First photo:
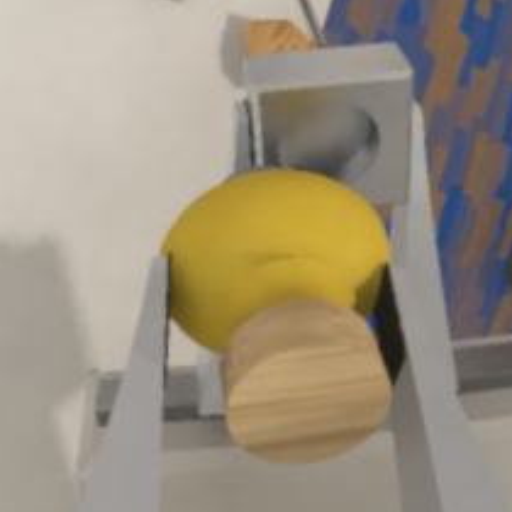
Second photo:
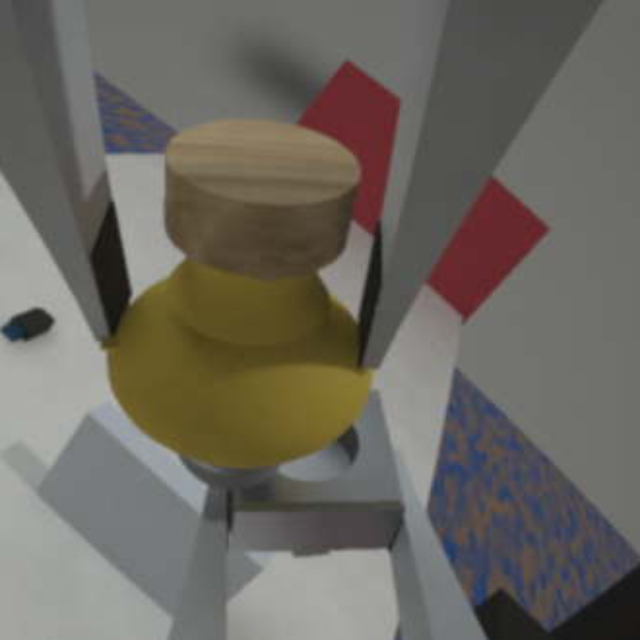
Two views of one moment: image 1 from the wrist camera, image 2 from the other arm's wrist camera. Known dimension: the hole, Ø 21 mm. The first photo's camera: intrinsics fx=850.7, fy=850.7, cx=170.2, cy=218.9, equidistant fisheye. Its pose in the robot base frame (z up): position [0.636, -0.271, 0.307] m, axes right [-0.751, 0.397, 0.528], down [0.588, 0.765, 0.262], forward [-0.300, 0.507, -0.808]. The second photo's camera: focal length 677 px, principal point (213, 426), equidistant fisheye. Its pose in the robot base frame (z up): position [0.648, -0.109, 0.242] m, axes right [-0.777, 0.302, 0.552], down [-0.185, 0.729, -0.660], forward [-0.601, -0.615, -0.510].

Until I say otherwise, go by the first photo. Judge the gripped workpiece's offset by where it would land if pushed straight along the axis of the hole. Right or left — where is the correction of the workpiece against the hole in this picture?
Right
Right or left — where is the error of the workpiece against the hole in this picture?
Left
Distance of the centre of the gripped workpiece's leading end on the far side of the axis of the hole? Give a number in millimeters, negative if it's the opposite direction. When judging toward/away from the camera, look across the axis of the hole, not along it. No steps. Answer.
4.8
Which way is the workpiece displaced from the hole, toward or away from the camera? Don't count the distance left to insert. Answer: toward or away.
away
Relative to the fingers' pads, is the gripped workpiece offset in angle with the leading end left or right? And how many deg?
Left, 4°
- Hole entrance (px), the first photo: (329, 146)
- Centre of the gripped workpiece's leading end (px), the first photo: (257, 204)
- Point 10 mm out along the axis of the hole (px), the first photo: (338, 171)
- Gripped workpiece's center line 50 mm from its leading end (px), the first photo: (301, 373)
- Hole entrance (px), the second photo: (307, 438)
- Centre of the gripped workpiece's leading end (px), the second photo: (230, 450)
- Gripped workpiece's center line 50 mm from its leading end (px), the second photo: (258, 207)
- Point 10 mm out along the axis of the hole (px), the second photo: (314, 404)
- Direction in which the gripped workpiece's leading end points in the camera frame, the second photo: [-0.06, 0.66, 0.75]
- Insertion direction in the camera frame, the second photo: [-0.02, 0.65, 0.76]
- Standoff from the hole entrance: 6.2 mm
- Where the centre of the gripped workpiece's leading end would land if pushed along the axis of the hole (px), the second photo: (228, 471)
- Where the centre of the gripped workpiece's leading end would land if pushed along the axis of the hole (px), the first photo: (254, 188)
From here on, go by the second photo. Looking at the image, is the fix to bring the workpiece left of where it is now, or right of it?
The fix is to bring it right.
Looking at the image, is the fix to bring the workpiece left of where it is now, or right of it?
The fix is to bring it right.
